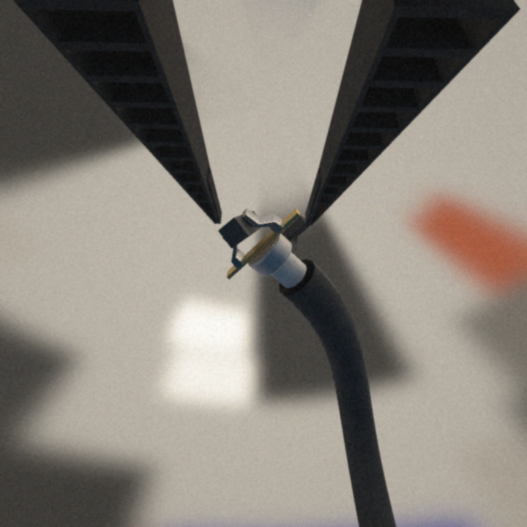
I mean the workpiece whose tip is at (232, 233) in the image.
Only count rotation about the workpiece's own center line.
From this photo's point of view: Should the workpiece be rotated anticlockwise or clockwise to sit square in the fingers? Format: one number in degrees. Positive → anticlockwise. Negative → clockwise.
6

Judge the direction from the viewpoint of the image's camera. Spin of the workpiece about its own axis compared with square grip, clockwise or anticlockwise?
clockwise

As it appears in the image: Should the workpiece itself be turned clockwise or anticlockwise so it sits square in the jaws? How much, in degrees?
6° anticlockwise
